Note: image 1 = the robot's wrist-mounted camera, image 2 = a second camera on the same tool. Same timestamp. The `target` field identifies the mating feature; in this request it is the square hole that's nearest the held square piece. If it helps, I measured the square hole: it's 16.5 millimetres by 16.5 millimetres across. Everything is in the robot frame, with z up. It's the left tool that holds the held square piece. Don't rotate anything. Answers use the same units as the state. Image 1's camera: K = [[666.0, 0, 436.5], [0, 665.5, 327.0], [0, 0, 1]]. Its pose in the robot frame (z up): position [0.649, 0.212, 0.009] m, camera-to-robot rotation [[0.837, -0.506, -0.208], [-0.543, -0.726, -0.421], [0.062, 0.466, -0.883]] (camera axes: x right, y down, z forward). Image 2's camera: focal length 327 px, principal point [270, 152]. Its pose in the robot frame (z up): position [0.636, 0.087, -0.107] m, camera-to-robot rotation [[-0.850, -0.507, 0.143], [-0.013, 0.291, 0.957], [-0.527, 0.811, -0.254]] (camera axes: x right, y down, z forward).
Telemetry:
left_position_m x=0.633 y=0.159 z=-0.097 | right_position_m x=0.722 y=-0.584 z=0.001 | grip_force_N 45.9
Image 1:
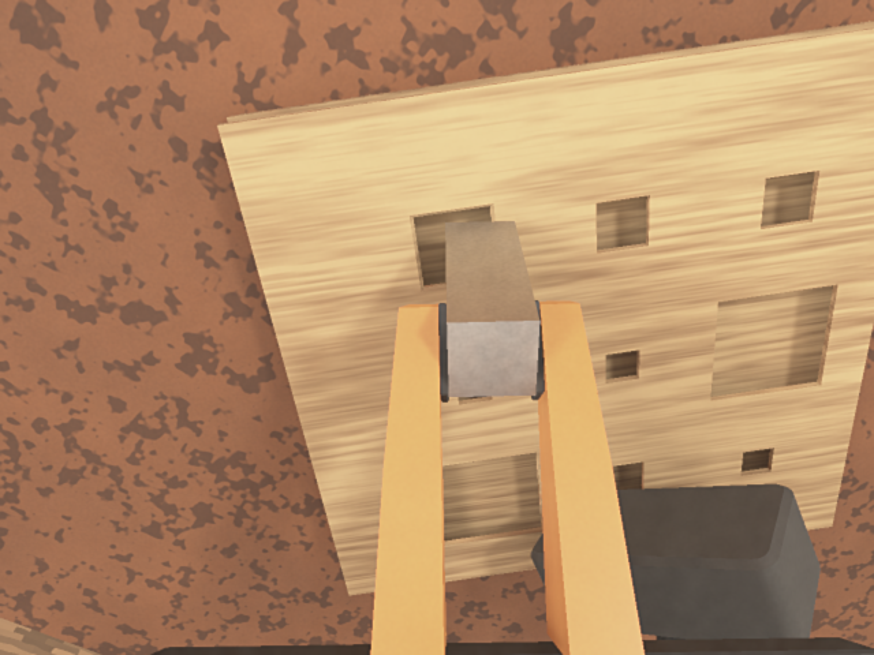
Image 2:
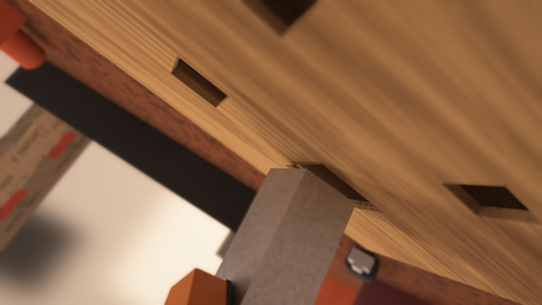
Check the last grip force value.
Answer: 45.9 N

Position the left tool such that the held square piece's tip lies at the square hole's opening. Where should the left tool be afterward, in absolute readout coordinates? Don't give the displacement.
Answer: x=0.629 y=0.162 z=-0.100

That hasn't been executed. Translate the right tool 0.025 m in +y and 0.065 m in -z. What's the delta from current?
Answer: x=0.000 y=0.025 z=-0.065
